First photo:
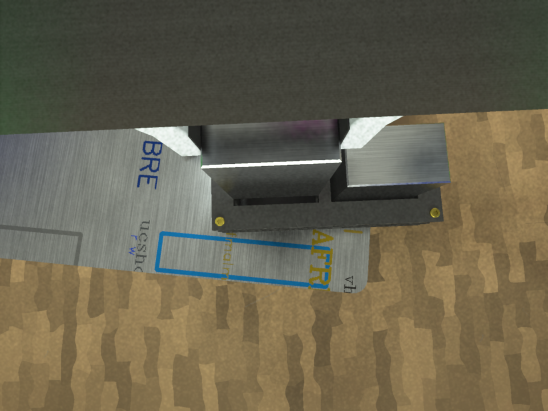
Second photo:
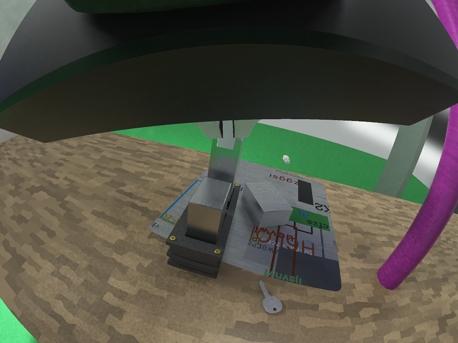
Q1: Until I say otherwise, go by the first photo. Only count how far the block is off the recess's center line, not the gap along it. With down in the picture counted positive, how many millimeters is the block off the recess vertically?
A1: -1 mm
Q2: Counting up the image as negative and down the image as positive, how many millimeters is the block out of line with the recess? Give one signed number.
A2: -1 mm
